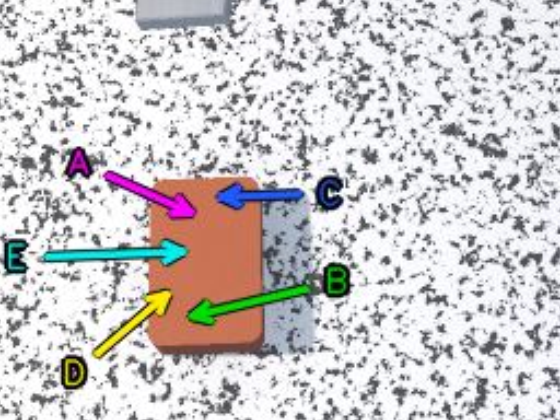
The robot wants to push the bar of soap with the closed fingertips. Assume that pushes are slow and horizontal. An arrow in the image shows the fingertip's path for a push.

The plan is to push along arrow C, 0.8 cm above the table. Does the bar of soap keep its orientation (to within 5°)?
No
